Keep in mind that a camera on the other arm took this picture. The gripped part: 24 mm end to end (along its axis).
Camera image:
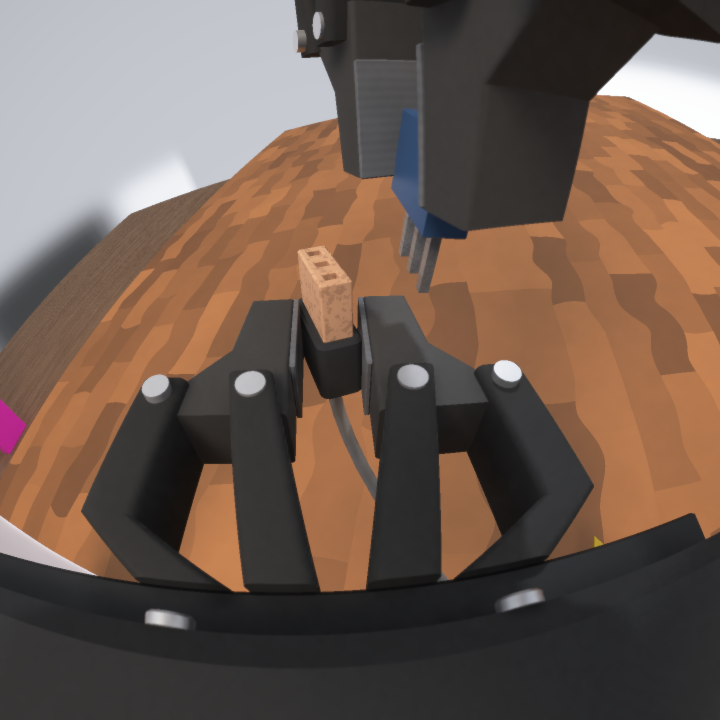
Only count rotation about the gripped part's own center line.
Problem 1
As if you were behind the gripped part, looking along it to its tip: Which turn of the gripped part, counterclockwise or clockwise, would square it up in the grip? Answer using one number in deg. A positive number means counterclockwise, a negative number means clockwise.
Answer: 10
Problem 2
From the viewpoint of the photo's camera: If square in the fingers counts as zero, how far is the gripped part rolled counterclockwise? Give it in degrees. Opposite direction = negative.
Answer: -10
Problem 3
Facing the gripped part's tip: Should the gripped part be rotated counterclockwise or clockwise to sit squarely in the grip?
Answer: Clockwise
